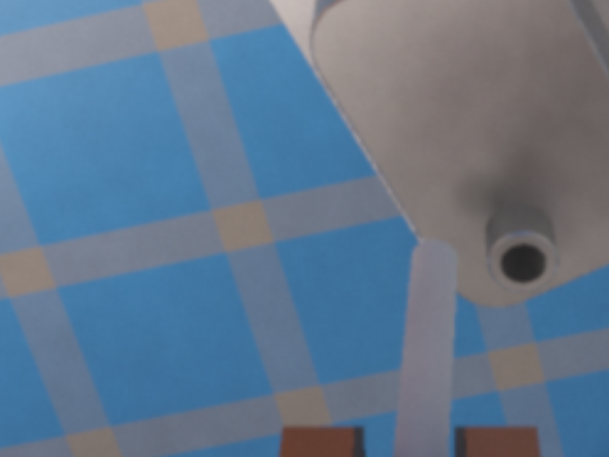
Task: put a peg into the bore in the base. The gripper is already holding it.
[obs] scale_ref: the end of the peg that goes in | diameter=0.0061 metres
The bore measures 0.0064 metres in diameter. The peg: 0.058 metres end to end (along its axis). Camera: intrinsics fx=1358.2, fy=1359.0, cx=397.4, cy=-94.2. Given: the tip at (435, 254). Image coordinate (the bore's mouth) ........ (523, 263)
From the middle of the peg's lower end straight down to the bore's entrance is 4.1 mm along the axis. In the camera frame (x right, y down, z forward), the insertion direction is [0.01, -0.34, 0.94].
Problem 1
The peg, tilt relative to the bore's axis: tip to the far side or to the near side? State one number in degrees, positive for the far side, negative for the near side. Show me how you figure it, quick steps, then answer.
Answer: If it were straight, the peg would be seen about 34° from end-on
It's seen about 41° from end-on
Its rear end leans 41 - 34 = 7° to the far side, so its tip points to the near side
So: -7
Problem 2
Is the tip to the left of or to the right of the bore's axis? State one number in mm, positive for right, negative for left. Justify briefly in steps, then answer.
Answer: Tip at (435, 254), bore at (523, 263)
Gap along the axis ≈ 4.1 mm
Pushed straight in, it lands at (434, 237)
Its miss has a component of 86.3 px left
Scale that way ≈ 7.33 px/mm
Offset = 86.3 / 7.33 = 11.8 mm
So: -11.8
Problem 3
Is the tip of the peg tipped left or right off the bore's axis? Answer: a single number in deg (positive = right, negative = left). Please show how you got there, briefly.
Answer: Tip at (435, 254)
30 mm back along its center line: (422, 433)
If it were straight, that would be at (440, 409)
The difference has a component of 20.9 px left
At about 8.84 px/mm, that's 20.9 / 8.84 = 2.4 mm
Its rear end leans asin(2.4 / 30) = 5° that way, so its tip points right
So: 5
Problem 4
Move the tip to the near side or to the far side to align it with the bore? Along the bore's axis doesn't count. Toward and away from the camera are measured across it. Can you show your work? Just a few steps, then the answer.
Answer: Tip at (435, 254), bore at (523, 263)
Gap along the axis ≈ 4.1 mm
Pushed straight in, it lands at (434, 237)
Its miss has a component of 33.4 px to the near side
Scale that way ≈ 6.26 px/mm
Offset = 33.4 / 6.26 = 5.3 mm
So: far side
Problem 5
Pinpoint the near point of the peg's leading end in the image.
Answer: (433, 240)
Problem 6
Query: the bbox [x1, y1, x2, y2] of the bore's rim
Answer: [500, 243, 546, 283]
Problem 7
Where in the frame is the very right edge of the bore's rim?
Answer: (546, 261)
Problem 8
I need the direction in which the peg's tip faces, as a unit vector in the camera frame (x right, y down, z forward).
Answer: [0.07, -0.45, 0.89]
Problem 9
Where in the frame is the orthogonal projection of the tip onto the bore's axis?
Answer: (525, 281)
